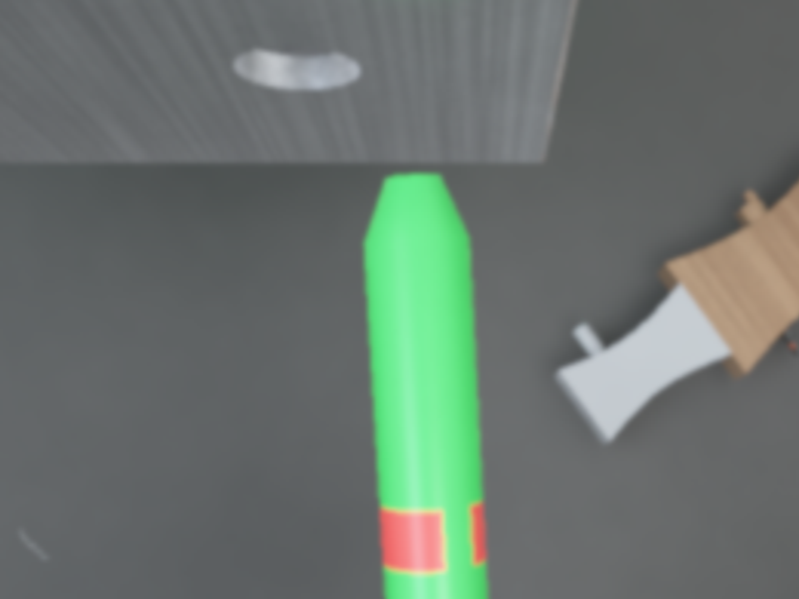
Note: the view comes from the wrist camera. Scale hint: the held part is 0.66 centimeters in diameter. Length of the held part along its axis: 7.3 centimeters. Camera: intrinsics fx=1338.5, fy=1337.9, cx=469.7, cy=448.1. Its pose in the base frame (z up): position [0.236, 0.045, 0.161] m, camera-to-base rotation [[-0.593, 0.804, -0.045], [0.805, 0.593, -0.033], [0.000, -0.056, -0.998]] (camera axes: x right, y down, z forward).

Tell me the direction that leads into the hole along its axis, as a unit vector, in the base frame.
[-0.80, -0.59, 0.00]
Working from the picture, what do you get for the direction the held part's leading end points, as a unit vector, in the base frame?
[-0.76, -0.62, 0.19]
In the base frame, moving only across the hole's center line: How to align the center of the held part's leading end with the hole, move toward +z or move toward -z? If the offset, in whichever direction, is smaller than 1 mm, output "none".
none
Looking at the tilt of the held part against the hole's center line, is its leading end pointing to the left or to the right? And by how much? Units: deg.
3.9° left
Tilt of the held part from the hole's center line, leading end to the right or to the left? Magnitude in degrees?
3.9° left
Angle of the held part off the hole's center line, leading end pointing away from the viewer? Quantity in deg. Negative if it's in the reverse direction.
-10.4
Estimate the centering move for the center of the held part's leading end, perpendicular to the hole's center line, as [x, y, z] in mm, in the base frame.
[4.4, -5.9, -0.1]
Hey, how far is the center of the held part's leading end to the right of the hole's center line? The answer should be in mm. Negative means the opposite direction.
7.3
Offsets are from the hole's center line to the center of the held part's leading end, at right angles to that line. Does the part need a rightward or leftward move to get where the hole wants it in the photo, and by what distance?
Leftward, 7.3 mm
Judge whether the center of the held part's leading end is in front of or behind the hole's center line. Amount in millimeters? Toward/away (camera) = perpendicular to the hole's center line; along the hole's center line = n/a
0.8 mm in front
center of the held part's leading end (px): (413, 177)
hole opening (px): (297, 68)
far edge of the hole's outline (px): (299, 89)
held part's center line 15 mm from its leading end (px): (426, 415)
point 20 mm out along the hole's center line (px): (294, 384)
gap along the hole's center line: 7.0 mm
